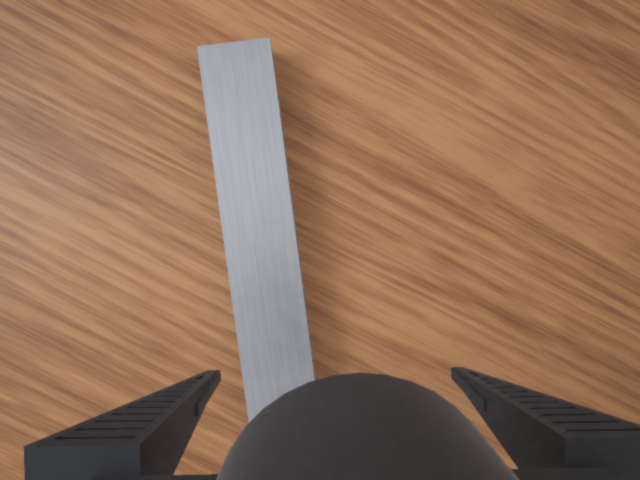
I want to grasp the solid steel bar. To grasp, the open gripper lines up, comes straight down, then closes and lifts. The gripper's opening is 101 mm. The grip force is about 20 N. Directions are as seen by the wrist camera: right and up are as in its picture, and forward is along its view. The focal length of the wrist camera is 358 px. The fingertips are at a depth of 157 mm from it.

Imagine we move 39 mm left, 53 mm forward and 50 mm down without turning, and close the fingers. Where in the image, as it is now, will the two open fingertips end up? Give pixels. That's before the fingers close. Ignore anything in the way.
(179, 427) and (351, 424)

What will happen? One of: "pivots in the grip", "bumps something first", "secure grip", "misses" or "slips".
pivots in the grip

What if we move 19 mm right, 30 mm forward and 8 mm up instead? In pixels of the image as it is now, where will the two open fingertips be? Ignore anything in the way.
(272, 338) and (465, 336)

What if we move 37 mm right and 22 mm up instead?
(305, 324) and (534, 321)

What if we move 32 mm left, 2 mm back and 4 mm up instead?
(144, 368) and (378, 365)

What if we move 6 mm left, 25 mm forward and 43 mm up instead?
(222, 271) and (420, 270)

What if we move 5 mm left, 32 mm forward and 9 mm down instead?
(229, 368) and (419, 366)

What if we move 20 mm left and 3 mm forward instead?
(177, 373) and (403, 370)

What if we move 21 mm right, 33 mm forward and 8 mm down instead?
(277, 366) and (467, 364)
